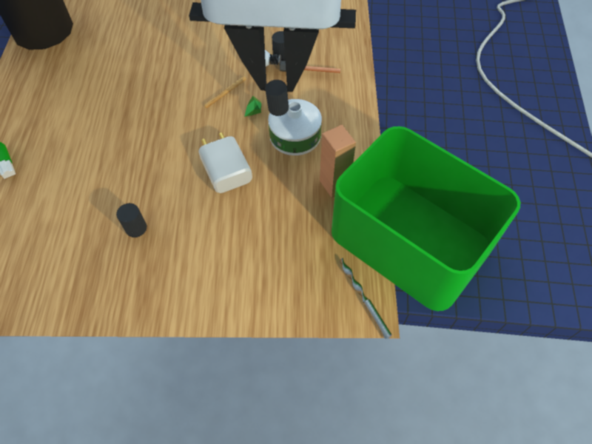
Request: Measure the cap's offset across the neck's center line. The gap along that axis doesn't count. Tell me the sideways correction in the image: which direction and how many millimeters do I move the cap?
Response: Right, 15.8 mm
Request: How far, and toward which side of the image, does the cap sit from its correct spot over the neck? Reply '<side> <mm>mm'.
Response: left 15.8mm
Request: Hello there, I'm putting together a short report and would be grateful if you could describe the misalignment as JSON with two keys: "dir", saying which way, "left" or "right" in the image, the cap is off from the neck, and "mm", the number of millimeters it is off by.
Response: {"dir": "left", "mm": 15.8}
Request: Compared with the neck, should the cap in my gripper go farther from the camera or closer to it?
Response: It should go farther from the camera.
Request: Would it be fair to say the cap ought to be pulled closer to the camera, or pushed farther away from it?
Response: pushed
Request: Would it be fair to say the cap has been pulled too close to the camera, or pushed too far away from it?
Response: pulled
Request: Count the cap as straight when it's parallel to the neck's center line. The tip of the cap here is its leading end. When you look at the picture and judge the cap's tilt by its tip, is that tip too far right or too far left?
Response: The tip is too far right.
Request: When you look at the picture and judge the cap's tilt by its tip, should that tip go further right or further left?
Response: The tip should go further left.
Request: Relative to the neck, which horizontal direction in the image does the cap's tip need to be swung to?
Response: Left
